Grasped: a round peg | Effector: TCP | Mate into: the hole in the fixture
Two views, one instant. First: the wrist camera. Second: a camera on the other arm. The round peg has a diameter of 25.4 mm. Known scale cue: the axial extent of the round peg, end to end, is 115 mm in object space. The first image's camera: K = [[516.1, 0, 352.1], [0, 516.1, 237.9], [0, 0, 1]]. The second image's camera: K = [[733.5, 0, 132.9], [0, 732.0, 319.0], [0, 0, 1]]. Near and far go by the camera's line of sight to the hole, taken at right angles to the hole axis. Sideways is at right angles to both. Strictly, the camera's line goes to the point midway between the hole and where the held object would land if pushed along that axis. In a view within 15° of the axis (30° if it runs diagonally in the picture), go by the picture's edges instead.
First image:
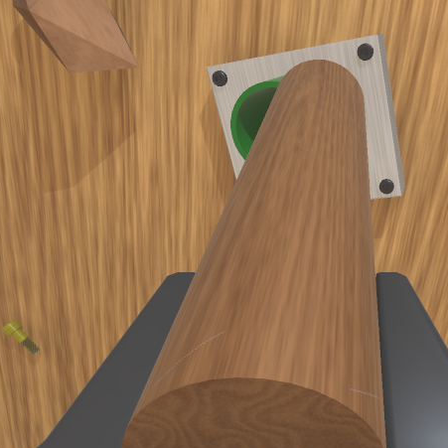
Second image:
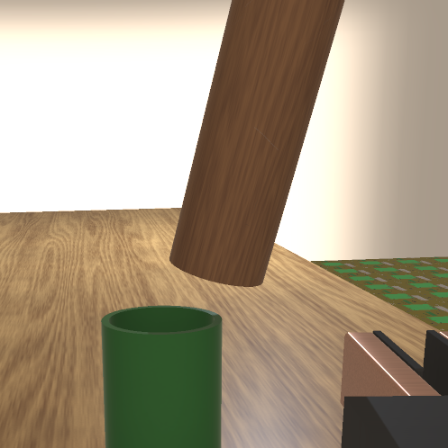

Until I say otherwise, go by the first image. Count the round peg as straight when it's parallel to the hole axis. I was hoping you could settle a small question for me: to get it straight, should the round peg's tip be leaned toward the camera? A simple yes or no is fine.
Yes
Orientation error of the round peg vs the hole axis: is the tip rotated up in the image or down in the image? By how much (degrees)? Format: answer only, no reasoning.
Up, 13 degrees
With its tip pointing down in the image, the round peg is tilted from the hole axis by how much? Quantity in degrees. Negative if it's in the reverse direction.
-13
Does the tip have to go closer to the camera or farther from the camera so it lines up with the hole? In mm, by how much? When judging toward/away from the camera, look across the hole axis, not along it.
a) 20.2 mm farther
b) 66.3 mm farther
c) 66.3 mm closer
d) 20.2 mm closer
a
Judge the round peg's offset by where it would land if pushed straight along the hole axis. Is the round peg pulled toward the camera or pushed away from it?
pulled
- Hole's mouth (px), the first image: (275, 130)
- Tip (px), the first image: (319, 105)
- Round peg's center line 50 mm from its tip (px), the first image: (306, 181)
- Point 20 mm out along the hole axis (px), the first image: (250, 144)
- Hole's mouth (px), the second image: (161, 318)
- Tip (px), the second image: (216, 269)
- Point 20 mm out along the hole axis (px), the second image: (160, 239)
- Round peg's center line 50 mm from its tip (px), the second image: (267, 75)
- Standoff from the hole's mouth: 9.8 mm
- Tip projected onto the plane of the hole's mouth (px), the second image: (215, 305)
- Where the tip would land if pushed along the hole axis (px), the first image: (328, 100)
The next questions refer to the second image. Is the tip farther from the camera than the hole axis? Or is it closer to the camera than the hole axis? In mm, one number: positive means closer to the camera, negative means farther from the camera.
-14.6
